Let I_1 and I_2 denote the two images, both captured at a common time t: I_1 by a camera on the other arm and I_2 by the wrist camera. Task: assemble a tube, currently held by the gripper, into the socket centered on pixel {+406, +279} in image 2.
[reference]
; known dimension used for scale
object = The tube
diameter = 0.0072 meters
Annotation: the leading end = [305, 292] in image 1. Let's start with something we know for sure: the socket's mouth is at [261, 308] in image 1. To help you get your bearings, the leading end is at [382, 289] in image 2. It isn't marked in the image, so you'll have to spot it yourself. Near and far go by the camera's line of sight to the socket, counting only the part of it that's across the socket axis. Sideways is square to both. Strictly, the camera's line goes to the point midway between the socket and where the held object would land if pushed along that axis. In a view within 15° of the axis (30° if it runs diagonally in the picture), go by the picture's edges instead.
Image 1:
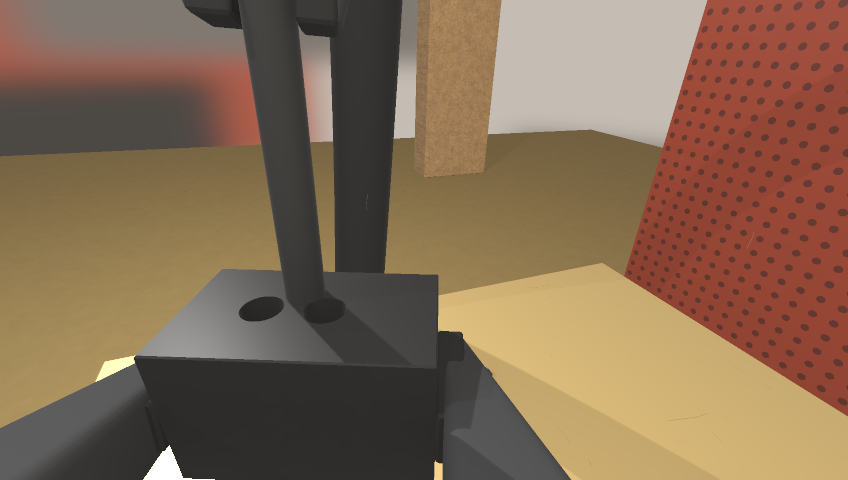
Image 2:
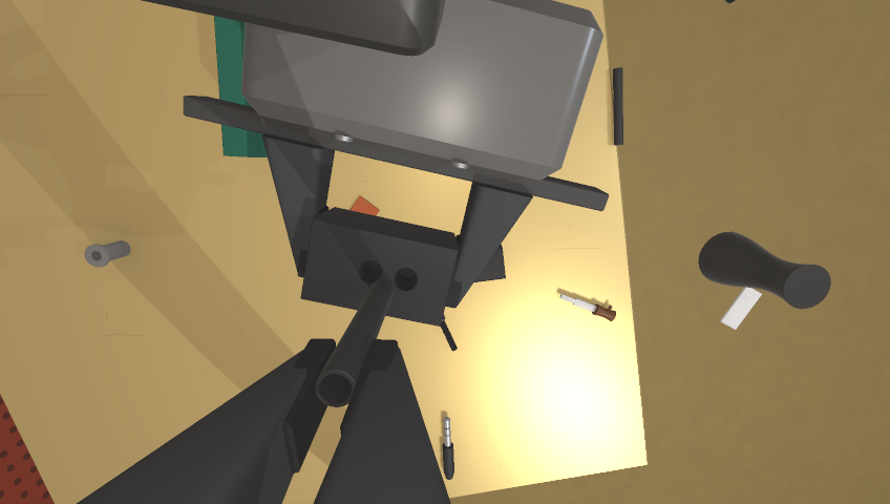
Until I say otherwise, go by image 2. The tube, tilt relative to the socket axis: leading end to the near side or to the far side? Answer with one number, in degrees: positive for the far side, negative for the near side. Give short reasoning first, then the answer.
Leading end at [382, 289]
50 mm back along its center line: [347, 364]
If it were straight, that would be at [352, 371]
The difference has a component of 5.9 px to the near side
At about 4.63 px/mm, that's 5.9 / 4.63 = 1.3 mm
Its tail end leans asin(1.3 / 50) = 1° that way, so its leading end points to the far side
Answer: 1
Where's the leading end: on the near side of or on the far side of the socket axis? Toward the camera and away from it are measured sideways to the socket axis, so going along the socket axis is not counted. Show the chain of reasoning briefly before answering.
Image 2: leading end at [382, 289], socket at [406, 279]
Image 1: leading end at [305, 292], socket at [261, 308]
Let g be the gap along the axis, d the offset away from image 2's camera, and s the offset to the right in image 2
s ≈ -6.0 mm
In image 2 it looks 4.7 mm out along the axis: 0.3 g + 0.95 d + 0.07 s = 4.7
In image 1 it looks 0.9 mm out along the axis: 0.84 g + 0.46 d + 0.3 s = 0.9
Solving: g = 0.3 mm, d = 5.3 mm
Answer: Far side
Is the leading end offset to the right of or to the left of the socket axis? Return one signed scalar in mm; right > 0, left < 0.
-6.0
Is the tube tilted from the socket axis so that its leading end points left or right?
Right
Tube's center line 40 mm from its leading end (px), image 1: [274, 56]
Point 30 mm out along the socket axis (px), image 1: [225, 136]
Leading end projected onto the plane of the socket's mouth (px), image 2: [383, 289]
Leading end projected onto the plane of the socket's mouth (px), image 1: [306, 294]
